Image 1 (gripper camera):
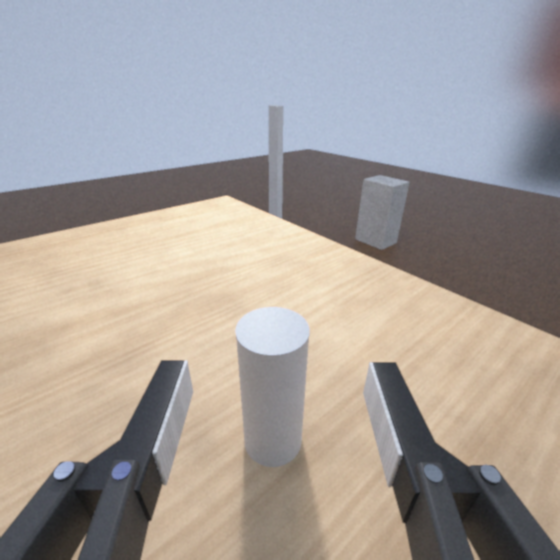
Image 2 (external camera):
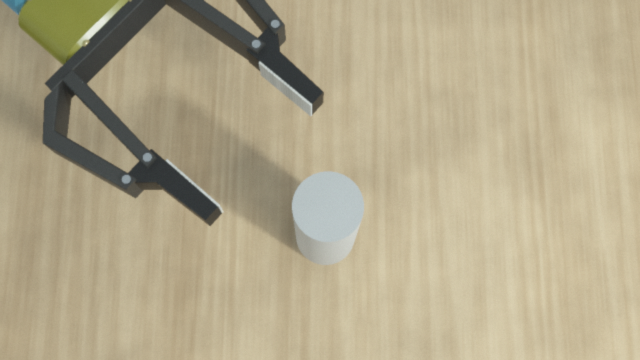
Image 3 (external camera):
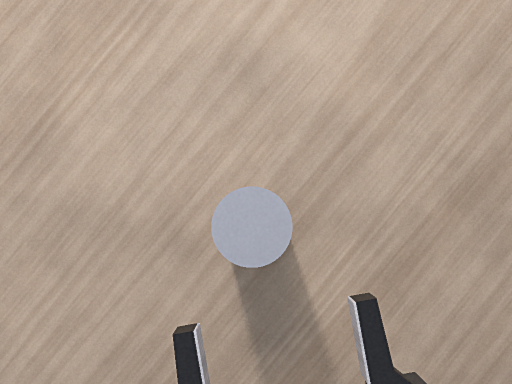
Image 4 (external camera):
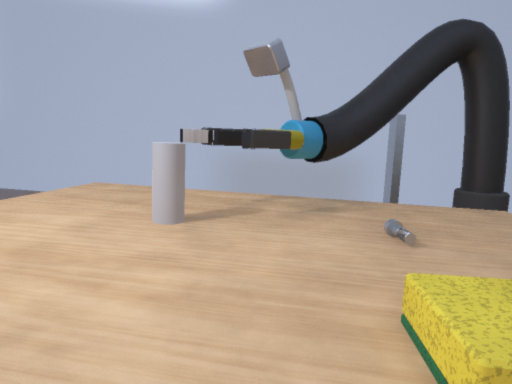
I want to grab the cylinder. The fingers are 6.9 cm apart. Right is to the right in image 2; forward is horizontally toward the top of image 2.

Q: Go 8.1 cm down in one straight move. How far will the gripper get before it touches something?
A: About 7.3 cm
